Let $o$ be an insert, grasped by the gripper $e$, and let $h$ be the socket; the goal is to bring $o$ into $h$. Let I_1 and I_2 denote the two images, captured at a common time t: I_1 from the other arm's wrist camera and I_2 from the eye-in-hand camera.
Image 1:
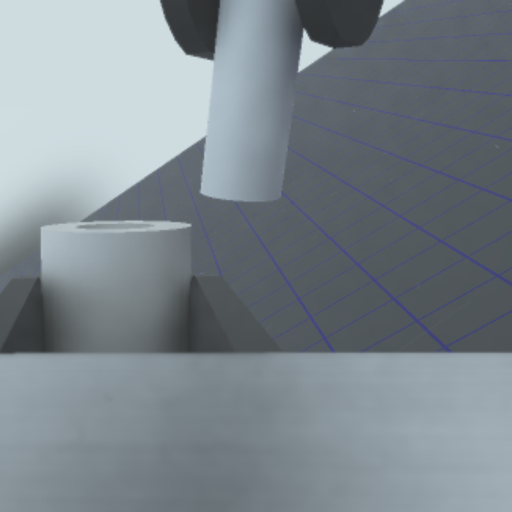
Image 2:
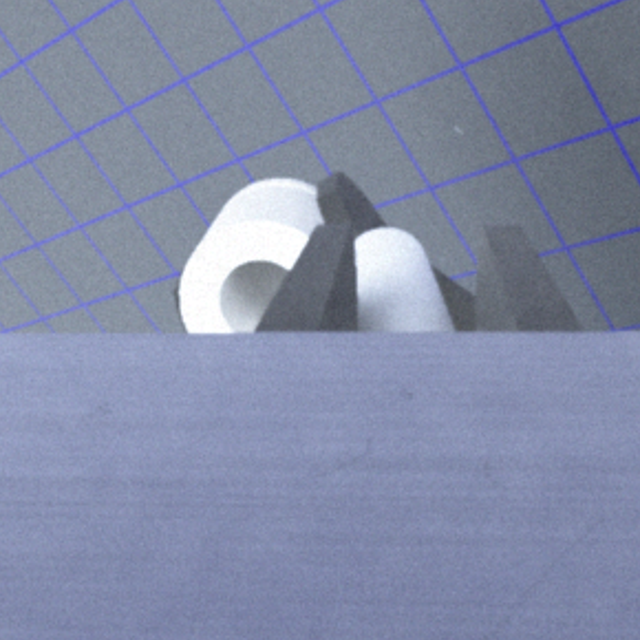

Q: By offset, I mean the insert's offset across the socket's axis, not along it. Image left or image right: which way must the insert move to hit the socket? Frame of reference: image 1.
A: Image left
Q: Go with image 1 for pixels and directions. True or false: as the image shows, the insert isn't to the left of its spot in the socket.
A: True
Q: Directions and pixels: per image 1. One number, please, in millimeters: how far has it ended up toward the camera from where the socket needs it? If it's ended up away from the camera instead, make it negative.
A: +2.3 mm
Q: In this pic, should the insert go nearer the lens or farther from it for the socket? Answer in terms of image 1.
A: Farther
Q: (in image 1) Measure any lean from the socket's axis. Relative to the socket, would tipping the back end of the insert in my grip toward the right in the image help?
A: No
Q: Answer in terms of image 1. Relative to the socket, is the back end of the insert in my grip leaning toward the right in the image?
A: Yes
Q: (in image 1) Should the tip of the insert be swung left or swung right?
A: It should be swung right.
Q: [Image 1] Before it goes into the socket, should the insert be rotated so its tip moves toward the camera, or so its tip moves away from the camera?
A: It should be rotated so its tip moves toward the camera.
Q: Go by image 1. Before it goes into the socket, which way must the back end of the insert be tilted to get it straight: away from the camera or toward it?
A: The back end must be tilted 7° away from the camera.
